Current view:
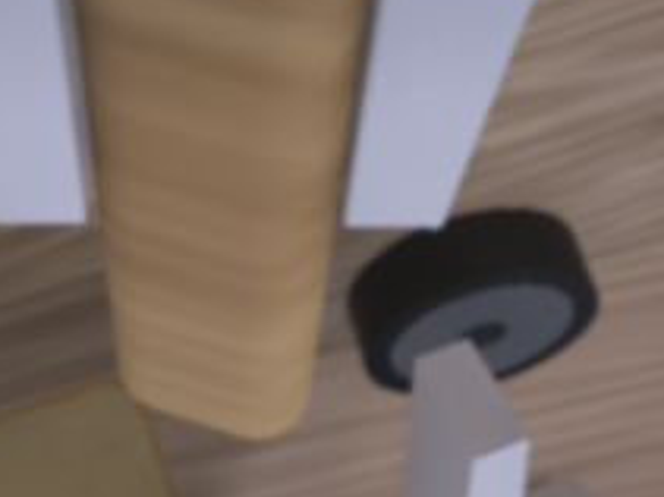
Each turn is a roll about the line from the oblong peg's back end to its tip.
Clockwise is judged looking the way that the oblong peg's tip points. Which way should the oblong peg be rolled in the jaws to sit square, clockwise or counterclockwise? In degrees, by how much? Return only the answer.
19° counterclockwise
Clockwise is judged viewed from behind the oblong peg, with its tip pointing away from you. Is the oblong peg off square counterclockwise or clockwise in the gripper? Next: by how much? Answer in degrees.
19° clockwise
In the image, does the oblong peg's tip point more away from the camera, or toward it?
away
